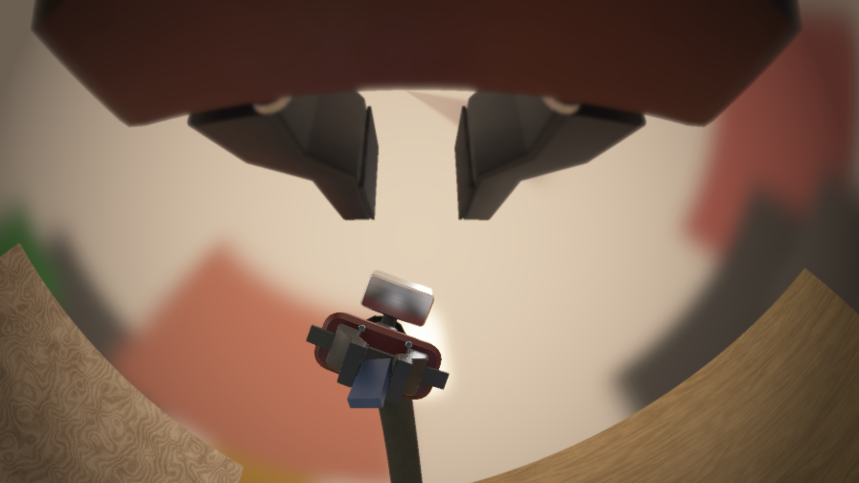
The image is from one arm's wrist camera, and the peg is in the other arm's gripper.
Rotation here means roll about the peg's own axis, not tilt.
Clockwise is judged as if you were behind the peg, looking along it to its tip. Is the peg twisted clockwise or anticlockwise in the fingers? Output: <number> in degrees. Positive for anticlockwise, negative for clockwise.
-29
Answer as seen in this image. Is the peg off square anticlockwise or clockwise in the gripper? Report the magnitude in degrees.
Anticlockwise, 29°
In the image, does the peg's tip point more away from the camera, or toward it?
Toward
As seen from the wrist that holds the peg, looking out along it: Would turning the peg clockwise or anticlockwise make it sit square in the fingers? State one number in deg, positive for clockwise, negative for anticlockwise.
-29
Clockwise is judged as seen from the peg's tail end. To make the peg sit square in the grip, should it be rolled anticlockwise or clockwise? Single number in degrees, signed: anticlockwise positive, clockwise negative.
+29
